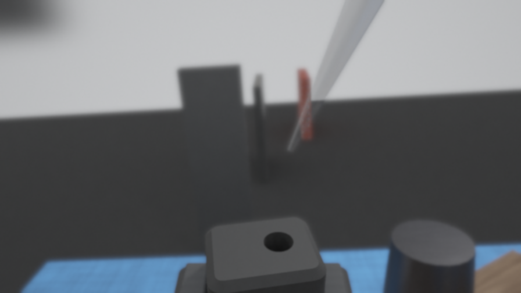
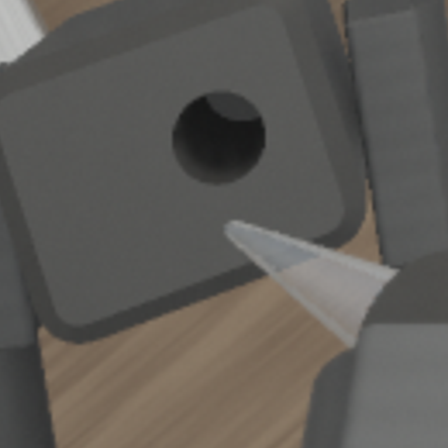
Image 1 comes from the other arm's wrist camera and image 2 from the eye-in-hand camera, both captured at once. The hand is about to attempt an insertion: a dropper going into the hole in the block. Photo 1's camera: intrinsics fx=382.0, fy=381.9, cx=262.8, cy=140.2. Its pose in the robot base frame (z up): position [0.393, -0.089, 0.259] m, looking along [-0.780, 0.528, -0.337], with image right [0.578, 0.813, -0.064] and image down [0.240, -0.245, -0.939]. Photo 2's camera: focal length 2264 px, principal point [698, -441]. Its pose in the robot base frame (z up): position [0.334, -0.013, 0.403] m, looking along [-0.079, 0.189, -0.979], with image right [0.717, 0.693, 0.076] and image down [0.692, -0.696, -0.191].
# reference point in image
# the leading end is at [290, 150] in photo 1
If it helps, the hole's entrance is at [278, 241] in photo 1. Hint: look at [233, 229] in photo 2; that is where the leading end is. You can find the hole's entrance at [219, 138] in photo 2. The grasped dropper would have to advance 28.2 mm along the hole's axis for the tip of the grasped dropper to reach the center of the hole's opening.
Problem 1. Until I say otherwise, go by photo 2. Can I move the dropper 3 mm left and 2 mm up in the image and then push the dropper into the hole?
No. Swing the dropper's tail end 22 degrees left, pivoting on its leading end. Then make that move, and guide it straight in.
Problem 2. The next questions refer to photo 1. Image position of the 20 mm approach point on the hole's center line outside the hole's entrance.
[278, 175]
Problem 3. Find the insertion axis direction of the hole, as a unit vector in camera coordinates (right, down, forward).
[0.02, 0.90, 0.43]
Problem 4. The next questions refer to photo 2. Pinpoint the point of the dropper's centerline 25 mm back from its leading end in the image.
[362, 303]
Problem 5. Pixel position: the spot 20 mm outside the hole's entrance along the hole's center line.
[201, 178]
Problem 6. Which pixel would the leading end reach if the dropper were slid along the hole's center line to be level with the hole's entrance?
[253, 165]
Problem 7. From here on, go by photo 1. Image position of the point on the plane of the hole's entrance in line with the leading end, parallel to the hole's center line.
[288, 249]
